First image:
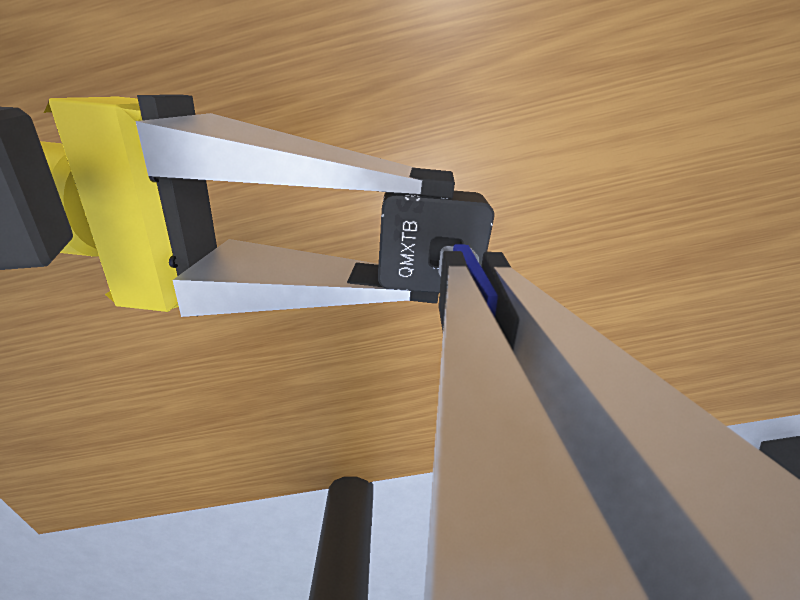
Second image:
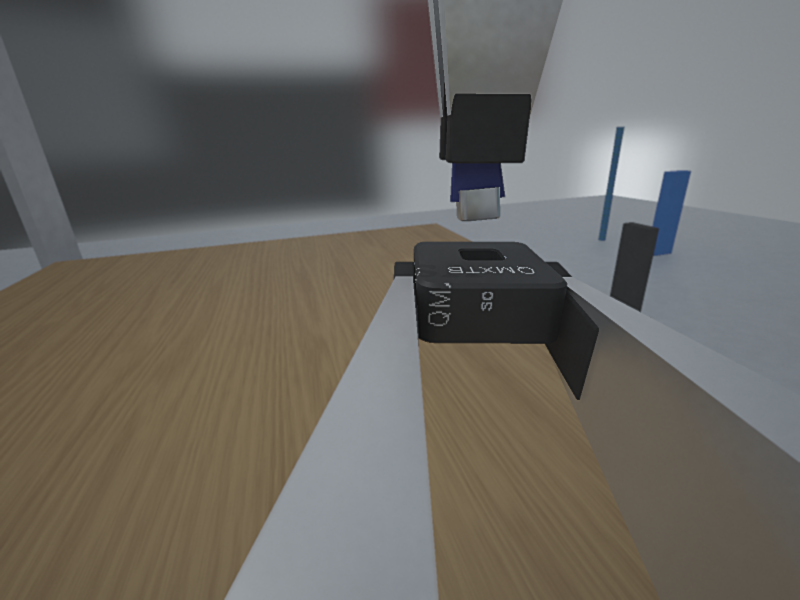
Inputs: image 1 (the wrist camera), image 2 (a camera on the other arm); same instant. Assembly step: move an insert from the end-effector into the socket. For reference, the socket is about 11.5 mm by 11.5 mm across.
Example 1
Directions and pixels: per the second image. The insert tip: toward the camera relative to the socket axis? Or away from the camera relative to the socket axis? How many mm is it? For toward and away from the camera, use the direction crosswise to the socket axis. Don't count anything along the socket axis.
Away, 2 mm

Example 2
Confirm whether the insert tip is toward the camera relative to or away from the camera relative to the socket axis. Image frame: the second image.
Away

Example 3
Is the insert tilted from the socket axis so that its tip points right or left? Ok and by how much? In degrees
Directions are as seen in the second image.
Right, 7°

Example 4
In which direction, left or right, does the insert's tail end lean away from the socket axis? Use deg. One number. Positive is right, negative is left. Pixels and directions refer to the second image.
-7

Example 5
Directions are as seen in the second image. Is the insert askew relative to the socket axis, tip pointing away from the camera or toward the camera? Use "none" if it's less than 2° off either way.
Toward

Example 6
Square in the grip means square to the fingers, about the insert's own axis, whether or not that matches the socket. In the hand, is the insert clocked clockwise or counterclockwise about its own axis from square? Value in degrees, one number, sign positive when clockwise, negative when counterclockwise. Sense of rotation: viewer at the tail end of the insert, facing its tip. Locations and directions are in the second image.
2

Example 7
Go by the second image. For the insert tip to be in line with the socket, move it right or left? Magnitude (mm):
Right, 2 mm

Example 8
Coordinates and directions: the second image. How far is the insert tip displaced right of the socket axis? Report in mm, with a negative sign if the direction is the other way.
-2

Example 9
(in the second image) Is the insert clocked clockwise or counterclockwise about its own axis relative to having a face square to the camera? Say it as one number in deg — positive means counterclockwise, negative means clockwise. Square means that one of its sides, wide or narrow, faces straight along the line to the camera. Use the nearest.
11
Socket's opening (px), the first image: [445, 253]
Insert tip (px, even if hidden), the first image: [454, 261]
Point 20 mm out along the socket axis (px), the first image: [451, 276]
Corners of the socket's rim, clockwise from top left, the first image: [432, 237], [463, 239], [458, 268], [428, 266]
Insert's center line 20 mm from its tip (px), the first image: [471, 282]
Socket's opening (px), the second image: [480, 254]
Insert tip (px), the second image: [477, 218]
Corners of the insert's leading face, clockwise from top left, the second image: [457, 218], [491, 215], [500, 218], [462, 222]
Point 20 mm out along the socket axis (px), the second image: [486, 184]
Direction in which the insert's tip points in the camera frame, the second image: [0.09, 0.96, 0.28]
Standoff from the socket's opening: 10 mm
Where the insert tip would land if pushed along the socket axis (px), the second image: [475, 252]
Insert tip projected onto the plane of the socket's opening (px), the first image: [451, 250]

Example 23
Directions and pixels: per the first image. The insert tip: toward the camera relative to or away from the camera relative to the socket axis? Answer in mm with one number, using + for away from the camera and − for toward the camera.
0
